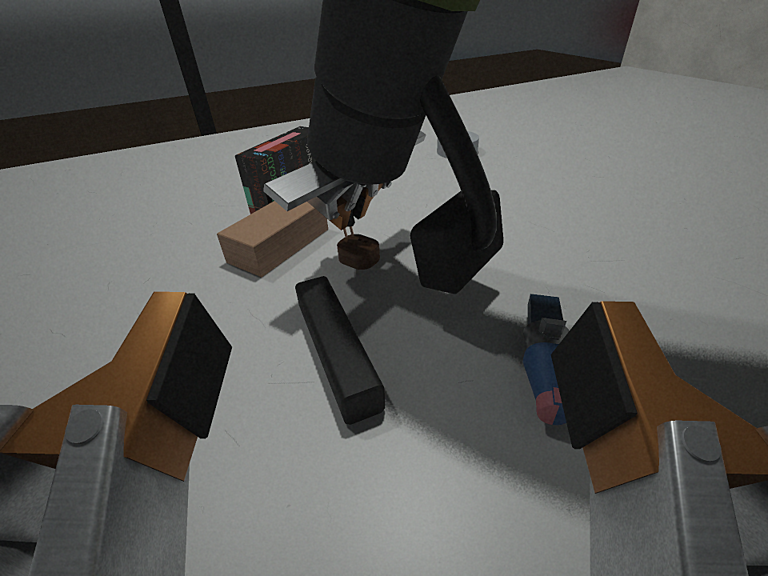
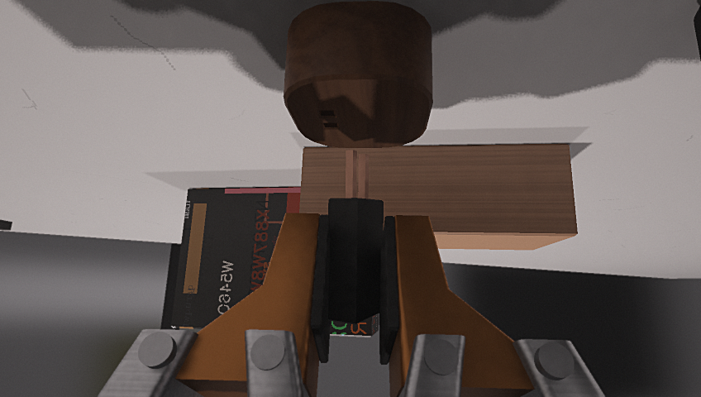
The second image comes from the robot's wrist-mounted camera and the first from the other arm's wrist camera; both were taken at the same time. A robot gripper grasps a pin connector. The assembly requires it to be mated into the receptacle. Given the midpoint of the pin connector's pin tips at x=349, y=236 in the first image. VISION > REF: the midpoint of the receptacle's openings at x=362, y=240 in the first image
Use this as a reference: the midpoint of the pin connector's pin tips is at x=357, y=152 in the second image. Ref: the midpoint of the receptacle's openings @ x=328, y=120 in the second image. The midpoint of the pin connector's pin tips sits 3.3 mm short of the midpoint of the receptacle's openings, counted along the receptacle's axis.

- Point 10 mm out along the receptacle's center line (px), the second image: x=326, y=174
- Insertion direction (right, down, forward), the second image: [0.03, -0.97, 0.23]
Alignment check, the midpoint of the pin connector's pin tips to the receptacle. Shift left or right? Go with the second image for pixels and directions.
Left
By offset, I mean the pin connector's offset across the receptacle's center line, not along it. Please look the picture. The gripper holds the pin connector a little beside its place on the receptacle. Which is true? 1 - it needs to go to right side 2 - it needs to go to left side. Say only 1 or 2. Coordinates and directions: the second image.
2
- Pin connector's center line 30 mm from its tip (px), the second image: x=355, y=309
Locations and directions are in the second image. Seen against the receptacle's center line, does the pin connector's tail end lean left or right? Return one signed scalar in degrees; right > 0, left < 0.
1
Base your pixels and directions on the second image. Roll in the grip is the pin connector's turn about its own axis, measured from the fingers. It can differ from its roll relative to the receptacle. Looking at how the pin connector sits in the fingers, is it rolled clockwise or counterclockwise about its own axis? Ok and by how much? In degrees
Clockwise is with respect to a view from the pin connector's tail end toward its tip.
Counterclockwise, 28 degrees
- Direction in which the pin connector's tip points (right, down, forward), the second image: [0.01, -1.00, 0.04]
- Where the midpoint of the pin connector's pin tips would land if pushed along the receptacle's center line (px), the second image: x=358, y=136
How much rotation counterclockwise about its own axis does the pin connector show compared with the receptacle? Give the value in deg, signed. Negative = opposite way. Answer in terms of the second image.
24
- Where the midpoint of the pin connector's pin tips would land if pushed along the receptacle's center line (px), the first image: x=350, y=240
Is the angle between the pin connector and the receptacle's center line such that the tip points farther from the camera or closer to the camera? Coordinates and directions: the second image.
Closer
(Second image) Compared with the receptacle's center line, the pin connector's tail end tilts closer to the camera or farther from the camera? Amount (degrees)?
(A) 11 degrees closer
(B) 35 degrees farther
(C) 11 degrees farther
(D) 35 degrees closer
C
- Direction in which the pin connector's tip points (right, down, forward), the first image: [0.19, 0.84, 0.51]
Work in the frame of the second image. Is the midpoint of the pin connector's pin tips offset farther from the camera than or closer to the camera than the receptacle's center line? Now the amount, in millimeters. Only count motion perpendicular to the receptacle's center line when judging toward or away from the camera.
Farther, 7 mm
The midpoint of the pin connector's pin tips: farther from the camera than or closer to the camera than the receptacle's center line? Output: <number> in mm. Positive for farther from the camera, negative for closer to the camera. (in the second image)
7
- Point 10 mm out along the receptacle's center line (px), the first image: x=361, y=228
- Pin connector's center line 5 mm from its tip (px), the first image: x=348, y=230
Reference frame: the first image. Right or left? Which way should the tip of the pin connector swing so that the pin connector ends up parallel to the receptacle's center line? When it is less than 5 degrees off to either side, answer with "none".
Left
